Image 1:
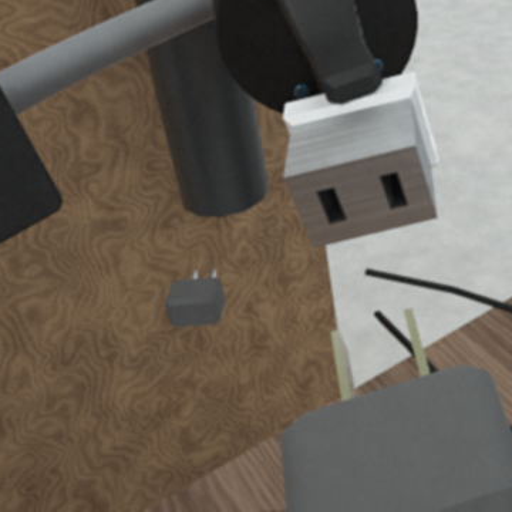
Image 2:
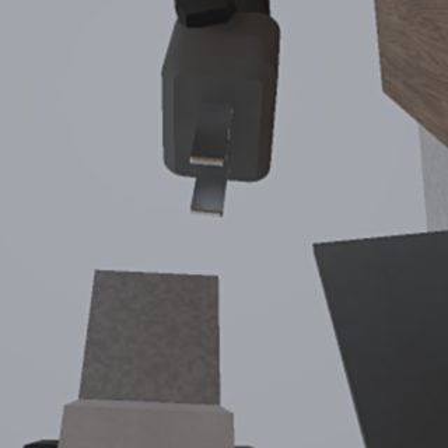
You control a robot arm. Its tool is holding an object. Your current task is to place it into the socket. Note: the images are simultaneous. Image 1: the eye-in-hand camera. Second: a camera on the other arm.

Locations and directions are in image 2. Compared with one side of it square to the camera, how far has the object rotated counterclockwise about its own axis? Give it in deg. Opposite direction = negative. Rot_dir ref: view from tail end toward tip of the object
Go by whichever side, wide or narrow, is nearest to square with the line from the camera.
-5.9

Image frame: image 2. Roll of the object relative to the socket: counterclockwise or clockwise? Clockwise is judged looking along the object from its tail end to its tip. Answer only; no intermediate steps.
Clockwise

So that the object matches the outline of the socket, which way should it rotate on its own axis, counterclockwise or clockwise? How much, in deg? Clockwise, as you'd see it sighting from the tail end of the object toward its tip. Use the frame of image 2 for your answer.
Counterclockwise, 3.4°

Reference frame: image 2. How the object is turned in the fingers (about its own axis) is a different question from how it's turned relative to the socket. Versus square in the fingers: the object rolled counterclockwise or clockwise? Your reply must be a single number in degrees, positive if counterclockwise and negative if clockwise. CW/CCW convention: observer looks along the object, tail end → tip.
11.5

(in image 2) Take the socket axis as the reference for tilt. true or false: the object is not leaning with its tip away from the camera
true

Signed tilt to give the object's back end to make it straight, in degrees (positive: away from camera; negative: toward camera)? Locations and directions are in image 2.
-7.7°
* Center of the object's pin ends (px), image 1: (375, 329)
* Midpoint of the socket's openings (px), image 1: (362, 198)
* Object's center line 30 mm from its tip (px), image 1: (409, 490)
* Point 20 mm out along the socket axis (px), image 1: (362, 265)
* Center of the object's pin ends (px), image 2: (206, 188)
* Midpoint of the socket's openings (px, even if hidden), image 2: (154, 320)
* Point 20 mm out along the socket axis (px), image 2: (160, 220)
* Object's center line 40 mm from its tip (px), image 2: (225, 73)
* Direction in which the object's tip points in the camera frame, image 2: [-0.14, 0.56, -0.82]
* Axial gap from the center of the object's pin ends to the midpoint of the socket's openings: 28 mm
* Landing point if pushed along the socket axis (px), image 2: (207, 322)
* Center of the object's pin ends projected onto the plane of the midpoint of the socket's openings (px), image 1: (373, 230)
